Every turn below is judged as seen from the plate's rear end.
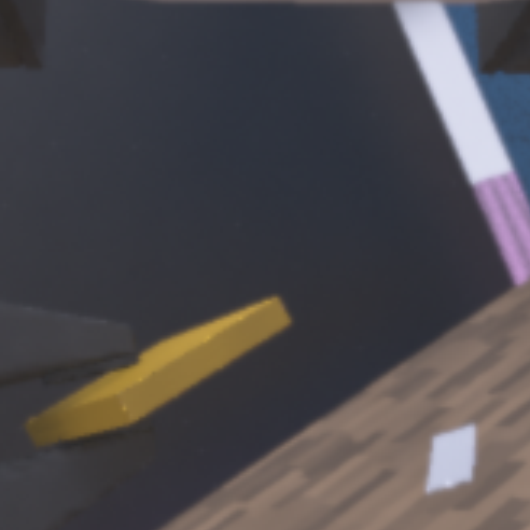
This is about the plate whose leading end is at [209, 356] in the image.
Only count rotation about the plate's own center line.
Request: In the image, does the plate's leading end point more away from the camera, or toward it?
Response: toward

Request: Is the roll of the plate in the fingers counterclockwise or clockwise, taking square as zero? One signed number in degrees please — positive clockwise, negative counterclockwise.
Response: 17
